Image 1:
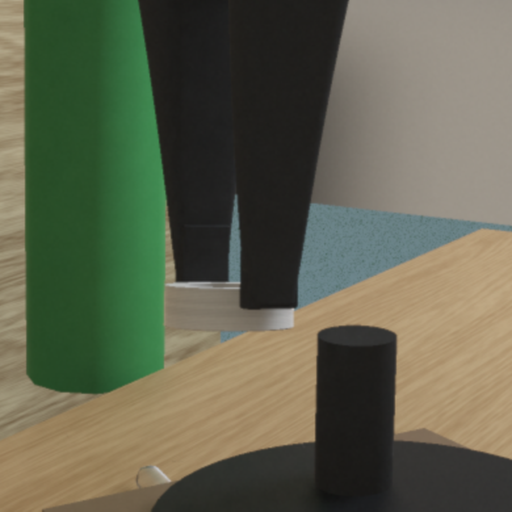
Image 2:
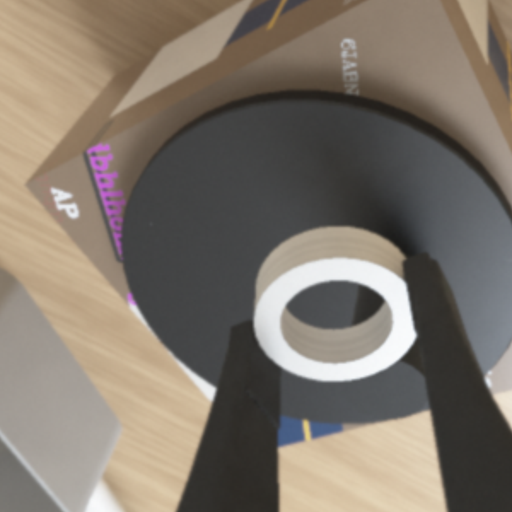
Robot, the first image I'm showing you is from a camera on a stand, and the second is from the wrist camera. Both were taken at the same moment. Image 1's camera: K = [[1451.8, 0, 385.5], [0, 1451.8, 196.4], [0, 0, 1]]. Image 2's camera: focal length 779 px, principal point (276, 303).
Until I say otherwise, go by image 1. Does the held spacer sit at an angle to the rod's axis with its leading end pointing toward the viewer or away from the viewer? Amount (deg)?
Toward, 10 degrees

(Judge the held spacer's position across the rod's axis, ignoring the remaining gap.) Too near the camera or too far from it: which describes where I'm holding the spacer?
Too near the camera.

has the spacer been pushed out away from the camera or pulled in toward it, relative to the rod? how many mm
pulled in toward the camera, 14 mm

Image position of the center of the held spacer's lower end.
(228, 326)

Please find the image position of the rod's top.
(357, 335)

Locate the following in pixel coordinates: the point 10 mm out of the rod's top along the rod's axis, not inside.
(358, 298)

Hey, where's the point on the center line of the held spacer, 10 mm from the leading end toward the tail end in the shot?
(229, 287)

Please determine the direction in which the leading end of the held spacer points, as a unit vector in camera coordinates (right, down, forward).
[-0.02, 1.00, -0.01]

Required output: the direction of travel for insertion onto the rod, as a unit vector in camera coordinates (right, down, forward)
[-0.03, 0.99, 0.17]

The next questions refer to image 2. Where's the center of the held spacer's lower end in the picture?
(334, 290)

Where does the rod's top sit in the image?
(384, 389)

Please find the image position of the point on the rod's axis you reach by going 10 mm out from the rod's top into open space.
(380, 421)

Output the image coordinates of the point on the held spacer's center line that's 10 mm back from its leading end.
(336, 322)

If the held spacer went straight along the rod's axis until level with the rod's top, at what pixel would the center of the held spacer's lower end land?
(337, 274)

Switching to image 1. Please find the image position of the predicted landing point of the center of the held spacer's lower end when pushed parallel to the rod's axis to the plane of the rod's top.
(228, 347)

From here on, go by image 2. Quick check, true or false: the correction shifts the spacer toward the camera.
False

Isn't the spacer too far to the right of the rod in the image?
No

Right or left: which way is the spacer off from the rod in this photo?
It's off to the left.
